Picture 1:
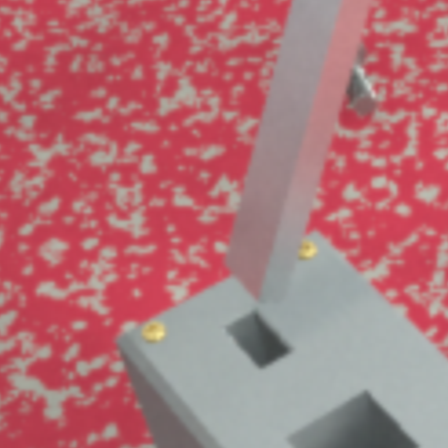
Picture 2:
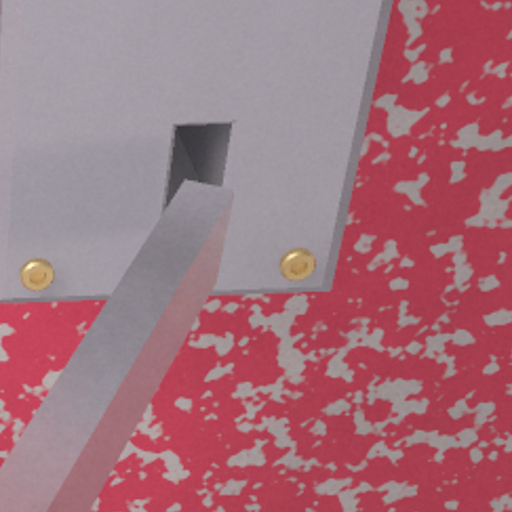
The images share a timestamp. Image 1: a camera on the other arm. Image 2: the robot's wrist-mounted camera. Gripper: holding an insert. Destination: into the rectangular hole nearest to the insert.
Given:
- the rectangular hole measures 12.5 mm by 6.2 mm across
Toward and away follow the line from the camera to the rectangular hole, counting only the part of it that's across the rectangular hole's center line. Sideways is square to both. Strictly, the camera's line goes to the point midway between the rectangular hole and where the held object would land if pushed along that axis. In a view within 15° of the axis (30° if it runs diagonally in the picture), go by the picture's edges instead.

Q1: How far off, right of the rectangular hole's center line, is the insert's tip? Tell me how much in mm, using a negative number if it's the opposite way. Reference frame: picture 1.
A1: 2
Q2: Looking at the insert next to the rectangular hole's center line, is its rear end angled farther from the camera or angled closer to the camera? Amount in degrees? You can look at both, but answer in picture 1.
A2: farther, 10.7 deg
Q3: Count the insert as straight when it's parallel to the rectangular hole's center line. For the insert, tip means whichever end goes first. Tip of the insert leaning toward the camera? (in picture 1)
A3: Yes
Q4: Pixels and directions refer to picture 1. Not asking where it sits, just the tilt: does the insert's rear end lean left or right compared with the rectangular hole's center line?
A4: right
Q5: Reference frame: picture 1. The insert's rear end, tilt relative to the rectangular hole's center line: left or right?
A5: right
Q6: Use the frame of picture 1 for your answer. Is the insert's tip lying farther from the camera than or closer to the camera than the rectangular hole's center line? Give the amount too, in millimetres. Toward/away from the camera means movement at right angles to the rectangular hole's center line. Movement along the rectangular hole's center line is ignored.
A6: farther, 1 mm
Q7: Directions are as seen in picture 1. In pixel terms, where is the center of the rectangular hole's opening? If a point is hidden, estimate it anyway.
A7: x=256, y=337
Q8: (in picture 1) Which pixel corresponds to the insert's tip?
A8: x=253, y=285
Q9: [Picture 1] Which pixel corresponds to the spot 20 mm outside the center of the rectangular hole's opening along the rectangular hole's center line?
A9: x=234, y=256
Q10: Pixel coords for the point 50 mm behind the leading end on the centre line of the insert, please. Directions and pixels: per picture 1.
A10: x=328, y=10
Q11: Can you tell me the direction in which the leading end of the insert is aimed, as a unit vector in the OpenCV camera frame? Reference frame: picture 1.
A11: [-0.32, 0.81, 0.48]
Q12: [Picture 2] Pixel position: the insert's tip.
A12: x=203, y=228
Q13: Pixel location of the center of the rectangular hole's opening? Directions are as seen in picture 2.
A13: x=197, y=176
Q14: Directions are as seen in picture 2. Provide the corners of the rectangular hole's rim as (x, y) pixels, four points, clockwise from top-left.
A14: x=176, y=127, x=233, y=125, x=217, y=222, x=164, y=225
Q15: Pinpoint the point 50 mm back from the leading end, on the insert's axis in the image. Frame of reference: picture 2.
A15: x=43, y=496
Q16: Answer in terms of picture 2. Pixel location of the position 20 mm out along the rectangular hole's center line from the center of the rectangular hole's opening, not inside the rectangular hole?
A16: x=237, y=266
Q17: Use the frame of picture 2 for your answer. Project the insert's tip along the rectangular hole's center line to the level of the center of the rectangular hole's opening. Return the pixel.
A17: x=181, y=177
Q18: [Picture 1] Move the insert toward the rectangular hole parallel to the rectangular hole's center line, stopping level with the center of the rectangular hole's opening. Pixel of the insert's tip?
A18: x=265, y=332
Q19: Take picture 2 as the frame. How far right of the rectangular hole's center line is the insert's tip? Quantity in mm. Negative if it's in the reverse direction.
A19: -2
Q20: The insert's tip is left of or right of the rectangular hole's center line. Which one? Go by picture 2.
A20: left
